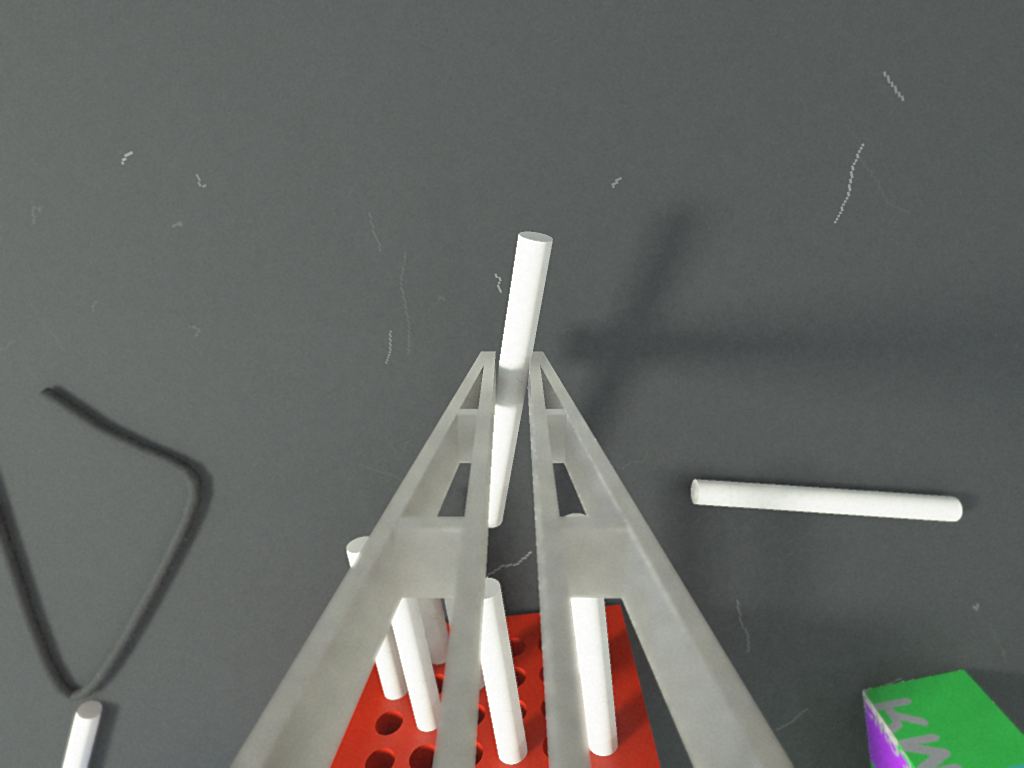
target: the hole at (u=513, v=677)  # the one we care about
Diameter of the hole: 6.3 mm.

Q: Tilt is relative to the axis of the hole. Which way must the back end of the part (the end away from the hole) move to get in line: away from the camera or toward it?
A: Away from the camera
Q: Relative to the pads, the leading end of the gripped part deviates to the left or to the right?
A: Left
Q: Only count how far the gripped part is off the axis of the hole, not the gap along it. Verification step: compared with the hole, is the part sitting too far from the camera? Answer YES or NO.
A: YES
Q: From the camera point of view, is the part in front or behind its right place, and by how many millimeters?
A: Behind, 7.2 mm
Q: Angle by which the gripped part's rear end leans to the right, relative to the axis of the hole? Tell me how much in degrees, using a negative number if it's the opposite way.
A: 14
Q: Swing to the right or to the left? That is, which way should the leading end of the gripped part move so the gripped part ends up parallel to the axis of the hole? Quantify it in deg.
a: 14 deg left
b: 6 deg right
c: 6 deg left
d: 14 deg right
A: d
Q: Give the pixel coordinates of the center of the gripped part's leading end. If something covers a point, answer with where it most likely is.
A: [489, 518]
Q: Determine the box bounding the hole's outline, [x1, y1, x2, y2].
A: [500, 666, 526, 688]
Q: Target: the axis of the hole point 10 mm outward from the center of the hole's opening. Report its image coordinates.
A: [507, 643]
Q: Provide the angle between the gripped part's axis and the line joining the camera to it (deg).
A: 48
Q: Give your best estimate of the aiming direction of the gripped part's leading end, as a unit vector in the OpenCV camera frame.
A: [-0.14, 0.86, 0.48]
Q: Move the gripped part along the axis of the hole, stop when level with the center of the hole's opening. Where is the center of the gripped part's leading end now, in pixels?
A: [511, 653]
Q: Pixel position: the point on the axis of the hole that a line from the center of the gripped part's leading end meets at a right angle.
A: [489, 536]
